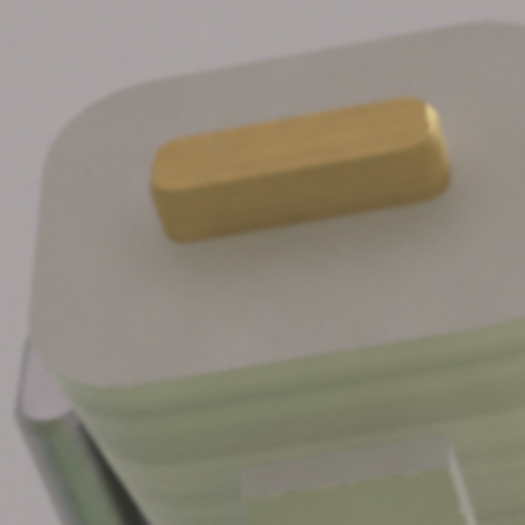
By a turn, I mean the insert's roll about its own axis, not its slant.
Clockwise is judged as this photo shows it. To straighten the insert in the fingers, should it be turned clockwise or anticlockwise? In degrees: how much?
clockwise, 2°

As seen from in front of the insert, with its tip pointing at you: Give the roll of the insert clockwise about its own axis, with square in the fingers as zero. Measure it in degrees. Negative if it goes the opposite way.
-2
